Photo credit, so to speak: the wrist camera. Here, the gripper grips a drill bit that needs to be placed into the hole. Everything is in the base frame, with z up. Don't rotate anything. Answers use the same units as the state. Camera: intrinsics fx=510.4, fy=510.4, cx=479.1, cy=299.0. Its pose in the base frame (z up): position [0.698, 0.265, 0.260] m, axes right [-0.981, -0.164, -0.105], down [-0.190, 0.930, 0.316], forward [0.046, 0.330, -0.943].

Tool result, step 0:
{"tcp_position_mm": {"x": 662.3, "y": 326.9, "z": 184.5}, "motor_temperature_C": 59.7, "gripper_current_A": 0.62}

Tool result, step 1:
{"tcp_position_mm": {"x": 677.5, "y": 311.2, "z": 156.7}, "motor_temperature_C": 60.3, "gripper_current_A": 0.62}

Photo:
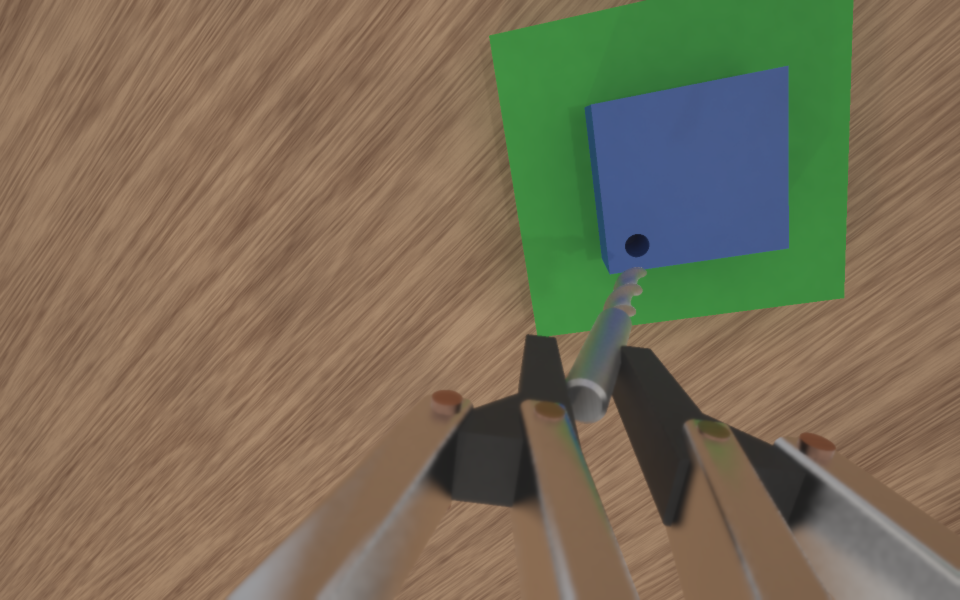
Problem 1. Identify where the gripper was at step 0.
{"x": 662.3, "y": 326.9, "z": 184.5}
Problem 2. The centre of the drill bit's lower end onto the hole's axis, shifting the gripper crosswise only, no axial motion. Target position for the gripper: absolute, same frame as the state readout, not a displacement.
{"x": 672.5, "y": 306.1, "z": 156.7}
